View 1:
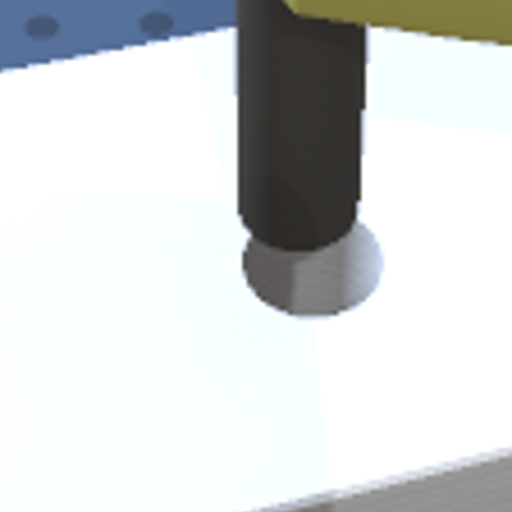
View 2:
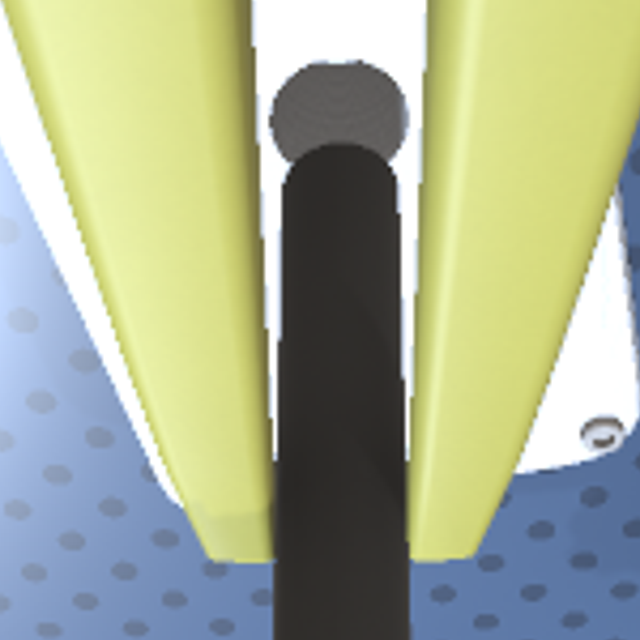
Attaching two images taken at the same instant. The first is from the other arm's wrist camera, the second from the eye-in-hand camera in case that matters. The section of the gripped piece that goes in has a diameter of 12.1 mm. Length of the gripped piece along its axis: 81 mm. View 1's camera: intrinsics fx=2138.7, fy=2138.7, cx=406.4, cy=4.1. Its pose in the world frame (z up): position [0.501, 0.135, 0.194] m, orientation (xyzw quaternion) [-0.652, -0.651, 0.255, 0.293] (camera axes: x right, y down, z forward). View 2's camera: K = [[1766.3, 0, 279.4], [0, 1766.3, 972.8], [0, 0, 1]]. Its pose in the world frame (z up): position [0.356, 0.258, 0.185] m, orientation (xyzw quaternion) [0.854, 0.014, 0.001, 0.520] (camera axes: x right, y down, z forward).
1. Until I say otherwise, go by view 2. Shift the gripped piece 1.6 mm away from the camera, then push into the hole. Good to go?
No. That move goes the wrong way. Move the gripped piece 1.6 mm towards the camera. Then push it straight in.
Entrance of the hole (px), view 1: (313, 261)
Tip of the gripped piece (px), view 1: (298, 204)
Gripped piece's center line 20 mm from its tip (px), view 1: (301, 64)
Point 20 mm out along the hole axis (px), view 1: (316, 129)
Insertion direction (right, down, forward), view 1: [-0.05, 0.71, 0.70]
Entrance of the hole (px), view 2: (339, 121)
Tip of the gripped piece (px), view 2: (340, 194)
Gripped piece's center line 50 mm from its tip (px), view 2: (341, 579)
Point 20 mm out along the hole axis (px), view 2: (339, 257)
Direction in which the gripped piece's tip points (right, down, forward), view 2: [0.01, -0.89, 0.46]
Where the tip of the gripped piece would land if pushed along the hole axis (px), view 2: (339, 135)
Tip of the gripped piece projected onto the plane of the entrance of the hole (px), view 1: (297, 262)
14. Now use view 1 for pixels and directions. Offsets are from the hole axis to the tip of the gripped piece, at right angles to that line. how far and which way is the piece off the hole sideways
1.6 mm left
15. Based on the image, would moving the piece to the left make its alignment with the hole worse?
Yes
